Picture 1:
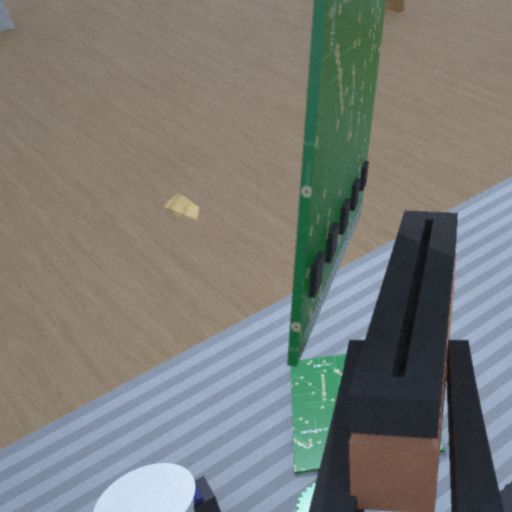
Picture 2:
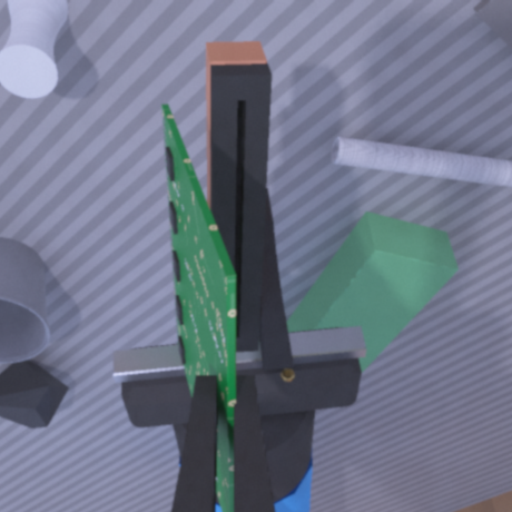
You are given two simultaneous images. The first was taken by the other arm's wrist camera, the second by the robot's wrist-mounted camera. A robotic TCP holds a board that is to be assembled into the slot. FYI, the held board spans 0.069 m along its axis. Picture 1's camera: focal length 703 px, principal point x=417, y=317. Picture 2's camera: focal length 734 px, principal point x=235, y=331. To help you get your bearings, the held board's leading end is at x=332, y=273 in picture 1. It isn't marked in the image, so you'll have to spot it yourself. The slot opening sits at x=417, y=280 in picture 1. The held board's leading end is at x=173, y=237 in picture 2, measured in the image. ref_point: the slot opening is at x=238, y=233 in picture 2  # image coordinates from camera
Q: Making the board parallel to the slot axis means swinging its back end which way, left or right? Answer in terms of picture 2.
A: left
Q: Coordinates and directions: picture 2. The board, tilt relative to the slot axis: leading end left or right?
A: left
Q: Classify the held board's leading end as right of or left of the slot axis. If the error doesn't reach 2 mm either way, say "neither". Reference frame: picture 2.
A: left
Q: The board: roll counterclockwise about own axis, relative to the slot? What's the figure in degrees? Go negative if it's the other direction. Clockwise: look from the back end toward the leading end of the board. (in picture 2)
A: 1
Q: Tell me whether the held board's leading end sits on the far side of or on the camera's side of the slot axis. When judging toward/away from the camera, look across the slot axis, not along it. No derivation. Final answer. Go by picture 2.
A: camera's side
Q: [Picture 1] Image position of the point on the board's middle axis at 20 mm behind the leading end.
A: x=341, y=178
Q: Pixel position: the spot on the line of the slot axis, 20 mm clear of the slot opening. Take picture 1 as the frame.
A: x=419, y=183
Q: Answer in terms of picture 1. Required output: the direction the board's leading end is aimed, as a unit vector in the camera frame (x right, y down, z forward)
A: [-0.15, 0.87, 0.46]
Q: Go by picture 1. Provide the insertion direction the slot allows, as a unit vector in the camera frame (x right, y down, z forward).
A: [-0.02, 0.89, 0.46]
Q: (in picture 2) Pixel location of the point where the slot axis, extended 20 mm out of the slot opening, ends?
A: x=247, y=278
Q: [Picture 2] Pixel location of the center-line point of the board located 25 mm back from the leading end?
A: x=190, y=293
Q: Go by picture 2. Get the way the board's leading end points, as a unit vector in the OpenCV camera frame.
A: [-0.23, -0.63, 0.74]
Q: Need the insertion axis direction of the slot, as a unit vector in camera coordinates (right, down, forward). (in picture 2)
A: [-0.10, -0.65, 0.76]
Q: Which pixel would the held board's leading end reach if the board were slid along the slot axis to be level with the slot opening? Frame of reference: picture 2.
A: x=173, y=236
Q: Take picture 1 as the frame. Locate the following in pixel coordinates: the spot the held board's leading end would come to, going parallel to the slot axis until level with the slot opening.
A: x=332, y=275
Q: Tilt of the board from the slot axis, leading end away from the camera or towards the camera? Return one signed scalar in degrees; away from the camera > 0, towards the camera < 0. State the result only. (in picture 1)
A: 1
